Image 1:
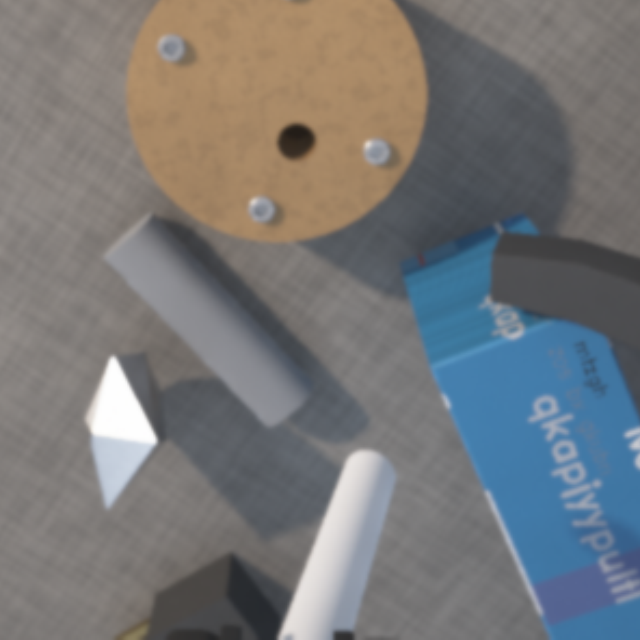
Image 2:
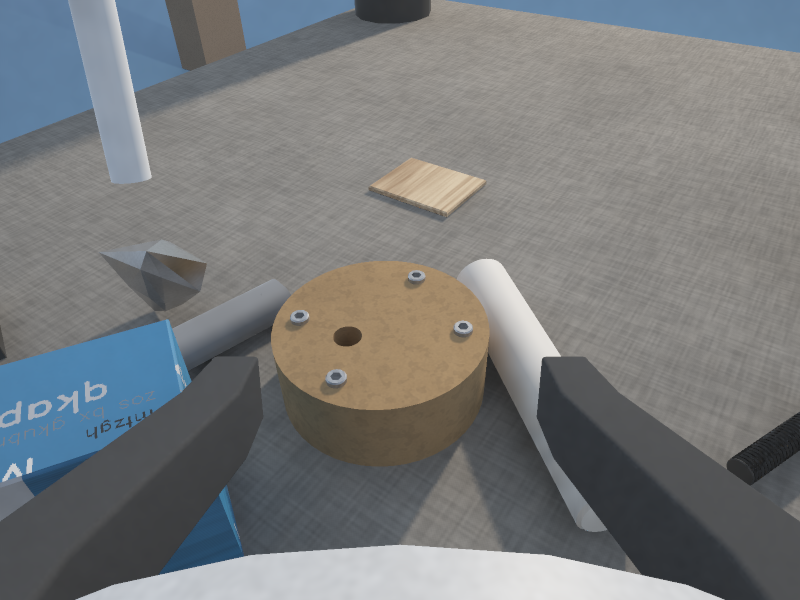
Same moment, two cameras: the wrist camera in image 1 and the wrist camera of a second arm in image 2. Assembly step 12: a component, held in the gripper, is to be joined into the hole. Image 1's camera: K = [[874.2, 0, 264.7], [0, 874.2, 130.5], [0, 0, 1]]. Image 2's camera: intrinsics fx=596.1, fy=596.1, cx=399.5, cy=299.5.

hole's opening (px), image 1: (296, 142)
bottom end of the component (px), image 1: (370, 473)
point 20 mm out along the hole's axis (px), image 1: (296, 165)
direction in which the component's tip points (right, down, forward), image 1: [0.30, -0.22, 0.93]
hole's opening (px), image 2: (347, 336)
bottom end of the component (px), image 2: (131, 179)
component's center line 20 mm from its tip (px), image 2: (109, 80)
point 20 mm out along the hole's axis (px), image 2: (341, 282)
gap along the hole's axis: 59.0 mm
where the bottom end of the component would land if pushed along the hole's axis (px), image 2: (198, 369)
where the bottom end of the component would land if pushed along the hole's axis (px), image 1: (350, 317)

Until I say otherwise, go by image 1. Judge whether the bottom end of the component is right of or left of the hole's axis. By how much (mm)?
right, 9.2 mm

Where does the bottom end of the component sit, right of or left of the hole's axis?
right

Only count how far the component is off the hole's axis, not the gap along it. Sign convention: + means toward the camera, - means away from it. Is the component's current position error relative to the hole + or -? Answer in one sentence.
The error is -.

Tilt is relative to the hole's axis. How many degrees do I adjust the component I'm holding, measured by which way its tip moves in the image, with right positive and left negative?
-15°
